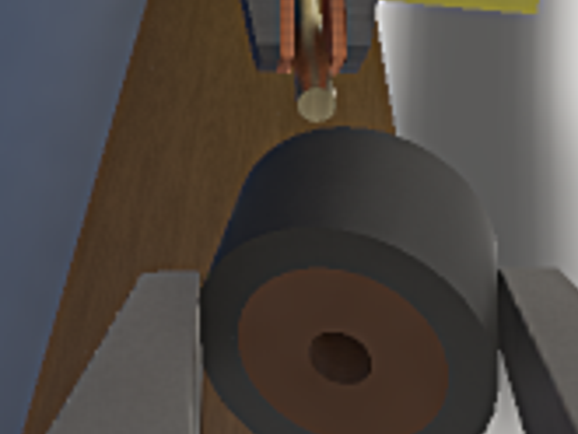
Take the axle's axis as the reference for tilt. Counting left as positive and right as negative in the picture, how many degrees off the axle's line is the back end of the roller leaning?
15°
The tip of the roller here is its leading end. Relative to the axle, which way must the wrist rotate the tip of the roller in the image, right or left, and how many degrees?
Left, 15 degrees
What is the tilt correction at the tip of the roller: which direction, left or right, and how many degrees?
Left, 15°
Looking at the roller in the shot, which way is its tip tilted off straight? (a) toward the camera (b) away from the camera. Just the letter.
b
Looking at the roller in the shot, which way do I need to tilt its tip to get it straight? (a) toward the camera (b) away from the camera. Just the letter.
a
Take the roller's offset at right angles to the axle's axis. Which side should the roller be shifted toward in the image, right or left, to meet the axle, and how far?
Left, 3 mm
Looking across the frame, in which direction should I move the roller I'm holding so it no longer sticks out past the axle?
To the left.
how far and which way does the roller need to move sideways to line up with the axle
3 mm left
